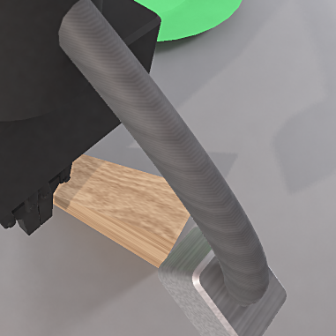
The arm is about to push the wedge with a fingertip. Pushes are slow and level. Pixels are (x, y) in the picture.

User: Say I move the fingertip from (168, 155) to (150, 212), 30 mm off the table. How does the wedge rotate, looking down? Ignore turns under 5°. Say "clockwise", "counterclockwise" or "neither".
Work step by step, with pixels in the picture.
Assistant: In the picture, it goes mostly down.
The center of mass is at (123, 204). Projected to the push's height, it's at (126, 194).
The push's line passes right of the center of mass.
Pushing down, right of the center of mass, turns it clockwise.
Answer: clockwise
